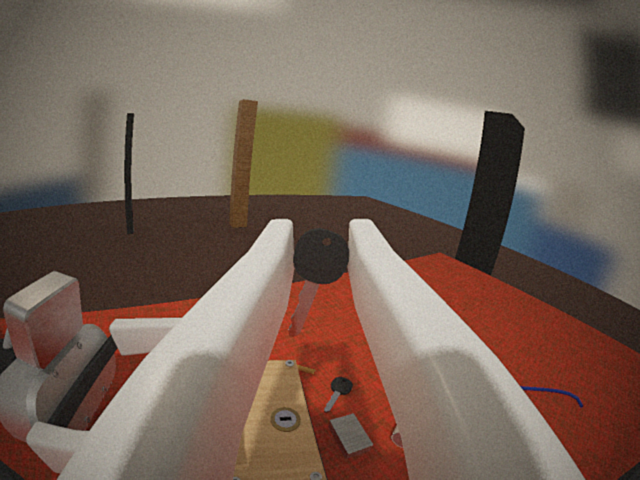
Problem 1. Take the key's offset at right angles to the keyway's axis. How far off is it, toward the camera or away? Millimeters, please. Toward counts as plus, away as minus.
-5 mm

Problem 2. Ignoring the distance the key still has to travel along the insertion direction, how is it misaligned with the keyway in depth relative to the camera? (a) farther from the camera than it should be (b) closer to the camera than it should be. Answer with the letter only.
a

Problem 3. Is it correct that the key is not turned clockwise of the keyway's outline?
No

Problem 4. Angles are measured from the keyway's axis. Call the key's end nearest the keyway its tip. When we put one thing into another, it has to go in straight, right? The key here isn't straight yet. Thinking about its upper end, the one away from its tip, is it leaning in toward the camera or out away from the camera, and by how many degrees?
Out away from the camera, 6 degrees.

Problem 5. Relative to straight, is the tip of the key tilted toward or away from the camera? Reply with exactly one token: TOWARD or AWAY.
TOWARD

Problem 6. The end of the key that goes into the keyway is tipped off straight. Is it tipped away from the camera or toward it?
toward

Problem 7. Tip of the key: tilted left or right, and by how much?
Left by 13°

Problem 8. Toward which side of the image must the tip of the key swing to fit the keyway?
Right

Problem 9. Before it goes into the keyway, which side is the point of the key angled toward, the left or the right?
It's angled toward the left.
